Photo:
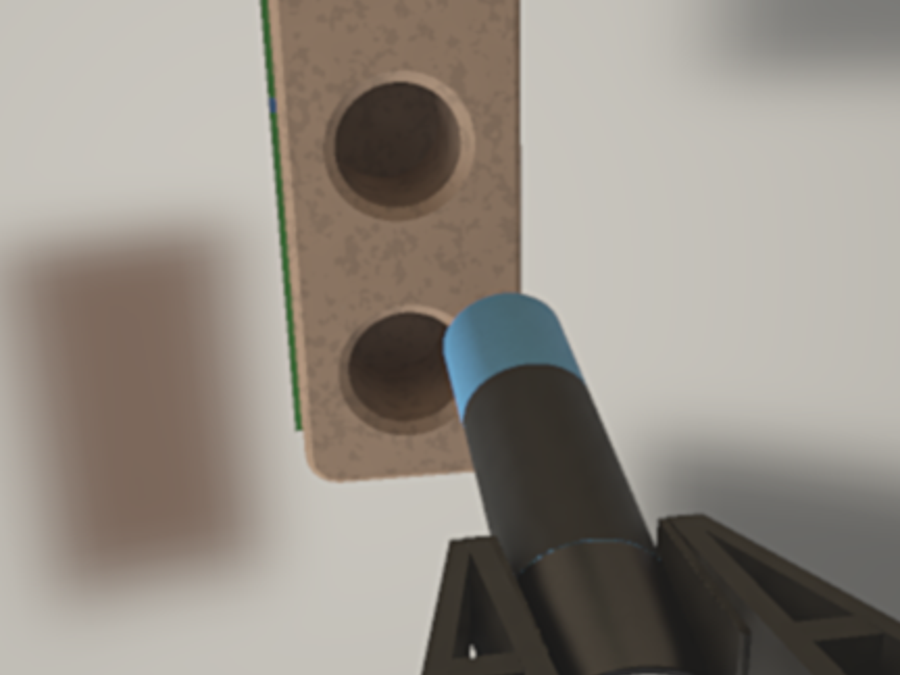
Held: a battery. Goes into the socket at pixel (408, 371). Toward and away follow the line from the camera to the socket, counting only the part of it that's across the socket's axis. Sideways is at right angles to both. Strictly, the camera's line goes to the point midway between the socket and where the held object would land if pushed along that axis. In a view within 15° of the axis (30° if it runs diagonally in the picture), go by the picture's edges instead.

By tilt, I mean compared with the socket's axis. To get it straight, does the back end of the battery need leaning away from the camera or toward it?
Toward the camera

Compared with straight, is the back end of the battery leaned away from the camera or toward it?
Away from the camera

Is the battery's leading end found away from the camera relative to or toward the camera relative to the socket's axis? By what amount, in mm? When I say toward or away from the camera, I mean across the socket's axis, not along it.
toward, 3.9 mm

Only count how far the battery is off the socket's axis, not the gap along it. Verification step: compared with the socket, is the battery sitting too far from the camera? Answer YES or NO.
NO

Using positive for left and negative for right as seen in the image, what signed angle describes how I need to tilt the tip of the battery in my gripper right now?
6°

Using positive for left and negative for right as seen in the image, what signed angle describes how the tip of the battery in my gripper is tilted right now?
-6°

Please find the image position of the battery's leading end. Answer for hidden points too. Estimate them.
[502, 340]

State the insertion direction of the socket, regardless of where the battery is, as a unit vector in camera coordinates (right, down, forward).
[-0.03, -0.30, 0.95]

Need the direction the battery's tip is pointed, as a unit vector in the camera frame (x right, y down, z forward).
[-0.03, -0.53, 0.85]

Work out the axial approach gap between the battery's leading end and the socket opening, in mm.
11.5 mm

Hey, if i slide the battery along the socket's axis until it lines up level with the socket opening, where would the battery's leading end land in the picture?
[487, 314]
